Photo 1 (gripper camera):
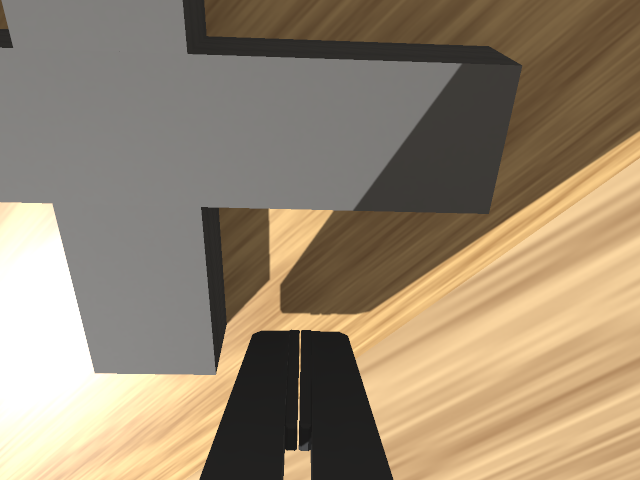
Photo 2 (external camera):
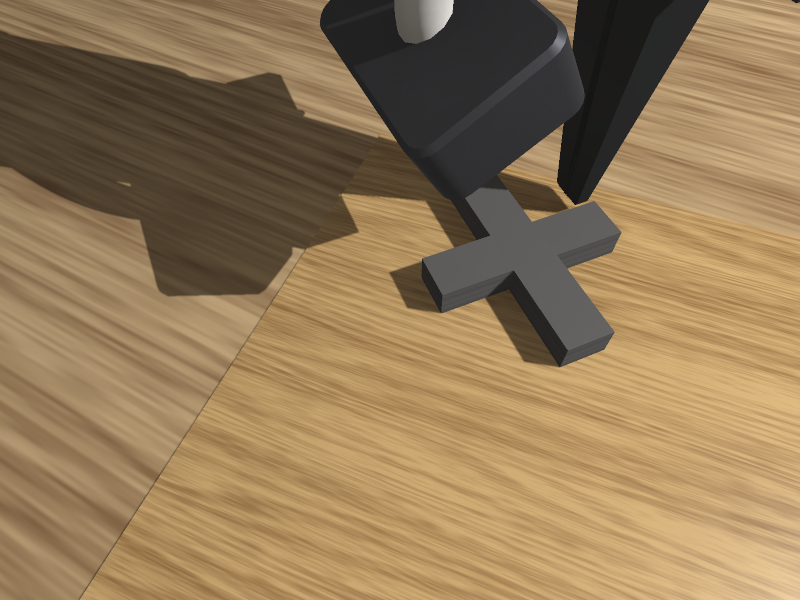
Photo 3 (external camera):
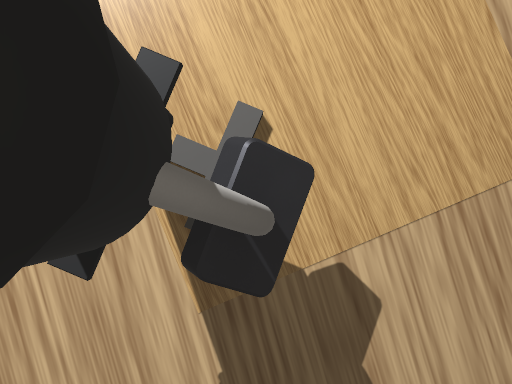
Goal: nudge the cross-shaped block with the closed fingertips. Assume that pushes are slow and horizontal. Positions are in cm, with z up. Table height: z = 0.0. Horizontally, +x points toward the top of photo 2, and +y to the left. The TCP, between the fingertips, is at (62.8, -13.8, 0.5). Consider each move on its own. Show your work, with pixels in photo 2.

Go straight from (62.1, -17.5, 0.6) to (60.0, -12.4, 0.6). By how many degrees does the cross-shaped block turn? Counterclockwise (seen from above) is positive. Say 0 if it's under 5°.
Center of mass: (520, 255)
Path: (673, 202) to (547, 246)
The line of the push goes through the center of mass.
That leaves almost no lever to turn it.
Answer: 0

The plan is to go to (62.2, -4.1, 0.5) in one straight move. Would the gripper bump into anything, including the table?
Path of the gripper's tip: (570, 193) to (324, 207)
Height above the table: 0.5 cm to 0.5 cm
After 2.5 cm, a finger hits the cross-shaped block at (505, 187).
Answer: Yes

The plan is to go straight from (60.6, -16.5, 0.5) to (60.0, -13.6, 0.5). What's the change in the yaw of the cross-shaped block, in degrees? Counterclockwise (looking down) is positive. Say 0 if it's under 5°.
Center of mass: (520, 255)
Path: (658, 232) to (580, 246)
Looking along the push, its line passes 0.1 cm left of the center of mass.
That leaves almost no lever to turn it.
Answer: 0

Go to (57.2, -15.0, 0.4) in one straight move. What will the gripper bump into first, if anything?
Path of the gripper's tip: (570, 193) to (639, 312)
Height above the table: 0.5 cm to 0.4 cm
After 0.4 cm, a finger hits the cross-shaped block at (584, 204).
Answer: The cross-shaped block

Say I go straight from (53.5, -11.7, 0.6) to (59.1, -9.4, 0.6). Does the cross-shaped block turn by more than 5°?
Center of mass: (520, 255)
Path: (558, 418) to (465, 267)
Looking along the push, its line passes 2.0 cm left of the center of mass.
Pushing on the left turns it clockwise.
Answer: Yes
